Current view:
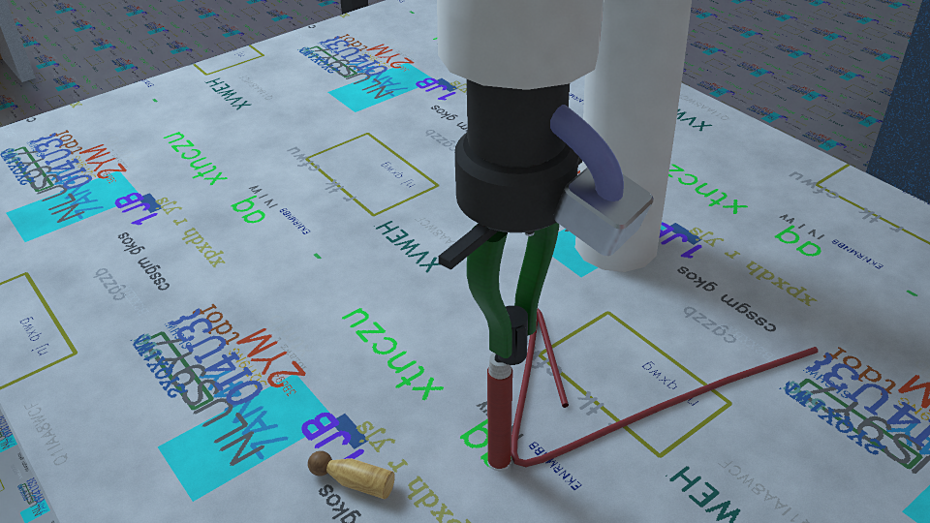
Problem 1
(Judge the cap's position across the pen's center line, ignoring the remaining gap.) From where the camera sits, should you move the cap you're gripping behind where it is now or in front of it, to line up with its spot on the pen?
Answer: Behind
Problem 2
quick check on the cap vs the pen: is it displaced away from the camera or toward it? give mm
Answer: toward the camera, 5 mm
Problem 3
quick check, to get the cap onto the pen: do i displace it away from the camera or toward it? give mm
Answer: away from the camera, 5 mm
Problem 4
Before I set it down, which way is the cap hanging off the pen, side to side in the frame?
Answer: Right
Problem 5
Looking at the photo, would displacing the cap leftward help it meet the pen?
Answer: Yes
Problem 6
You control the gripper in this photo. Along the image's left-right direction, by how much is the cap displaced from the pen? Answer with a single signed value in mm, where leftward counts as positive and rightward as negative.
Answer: -8 mm
